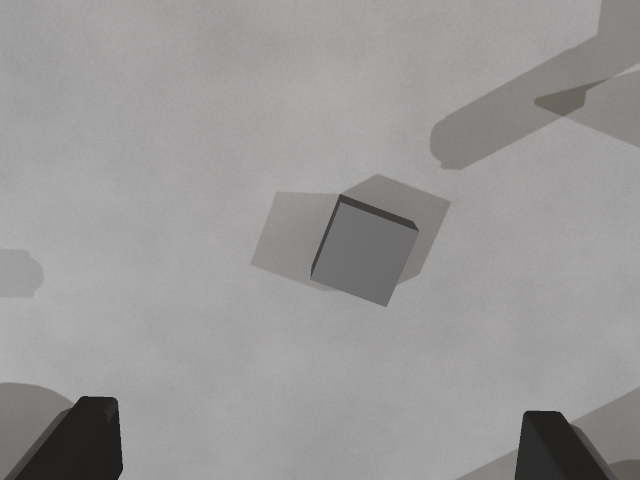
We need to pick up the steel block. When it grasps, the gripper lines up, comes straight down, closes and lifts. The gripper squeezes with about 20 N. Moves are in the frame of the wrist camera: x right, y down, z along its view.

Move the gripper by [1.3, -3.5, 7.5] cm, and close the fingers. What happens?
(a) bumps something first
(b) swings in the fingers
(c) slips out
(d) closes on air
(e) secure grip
e
